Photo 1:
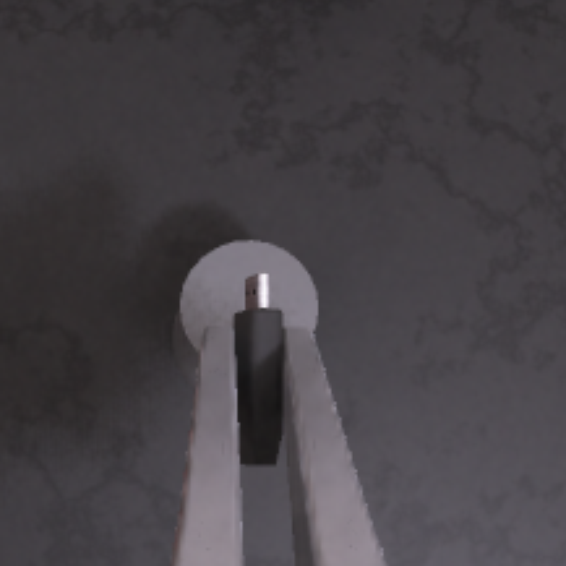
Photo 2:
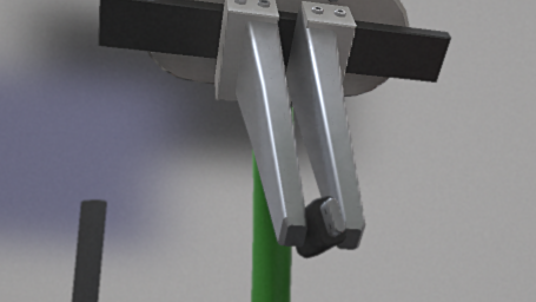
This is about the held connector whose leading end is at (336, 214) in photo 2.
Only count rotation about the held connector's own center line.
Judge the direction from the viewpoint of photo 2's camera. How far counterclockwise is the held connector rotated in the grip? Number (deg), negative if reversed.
18.6

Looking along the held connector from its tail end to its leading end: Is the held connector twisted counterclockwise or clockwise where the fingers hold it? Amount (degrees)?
clockwise, 18.6 degrees
